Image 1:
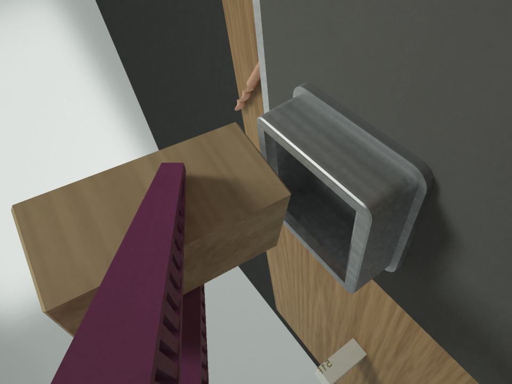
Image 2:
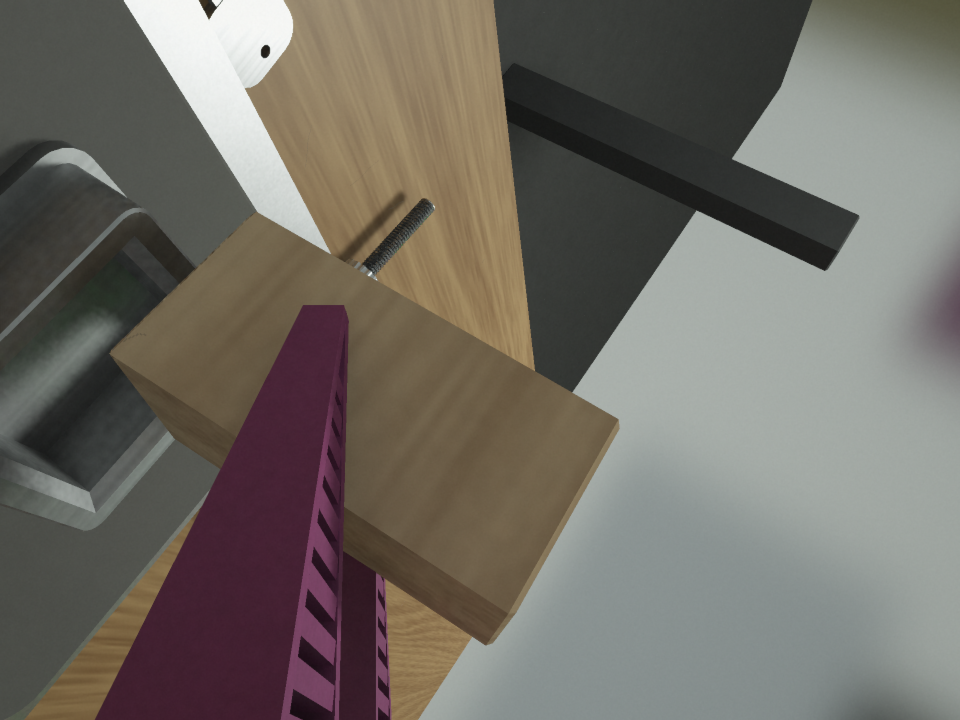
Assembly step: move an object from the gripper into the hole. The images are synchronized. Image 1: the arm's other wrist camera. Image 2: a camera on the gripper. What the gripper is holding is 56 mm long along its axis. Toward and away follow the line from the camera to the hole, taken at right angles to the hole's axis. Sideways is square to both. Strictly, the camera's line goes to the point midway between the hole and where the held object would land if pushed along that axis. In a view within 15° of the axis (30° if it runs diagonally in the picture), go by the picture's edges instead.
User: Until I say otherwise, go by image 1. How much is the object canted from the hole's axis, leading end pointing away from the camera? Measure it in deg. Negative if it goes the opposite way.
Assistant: 4

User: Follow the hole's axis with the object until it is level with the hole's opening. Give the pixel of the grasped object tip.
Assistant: (273, 177)

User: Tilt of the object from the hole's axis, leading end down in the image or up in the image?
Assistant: down

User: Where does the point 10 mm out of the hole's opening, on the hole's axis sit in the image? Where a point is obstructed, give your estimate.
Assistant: (275, 229)

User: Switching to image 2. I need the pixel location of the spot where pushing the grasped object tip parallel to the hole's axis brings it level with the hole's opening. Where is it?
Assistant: (185, 312)

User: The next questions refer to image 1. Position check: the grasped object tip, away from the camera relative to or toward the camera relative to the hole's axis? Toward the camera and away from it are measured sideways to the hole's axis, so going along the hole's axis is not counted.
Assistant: away

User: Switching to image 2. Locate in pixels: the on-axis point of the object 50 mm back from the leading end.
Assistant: (510, 516)

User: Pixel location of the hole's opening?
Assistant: (113, 388)

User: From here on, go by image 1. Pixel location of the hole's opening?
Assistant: (305, 209)

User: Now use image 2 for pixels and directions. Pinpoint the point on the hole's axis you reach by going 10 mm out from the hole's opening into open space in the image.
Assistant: (162, 426)

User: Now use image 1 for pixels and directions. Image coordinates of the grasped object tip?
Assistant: (258, 185)

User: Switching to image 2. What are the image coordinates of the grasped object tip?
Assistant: (209, 328)

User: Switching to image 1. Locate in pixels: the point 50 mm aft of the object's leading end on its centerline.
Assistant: (76, 268)

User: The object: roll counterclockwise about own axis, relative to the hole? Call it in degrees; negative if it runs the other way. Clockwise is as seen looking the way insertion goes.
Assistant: -9

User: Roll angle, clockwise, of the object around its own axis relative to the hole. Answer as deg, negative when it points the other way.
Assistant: 9

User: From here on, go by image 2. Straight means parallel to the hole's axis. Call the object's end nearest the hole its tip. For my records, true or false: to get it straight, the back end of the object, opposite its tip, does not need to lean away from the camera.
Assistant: True
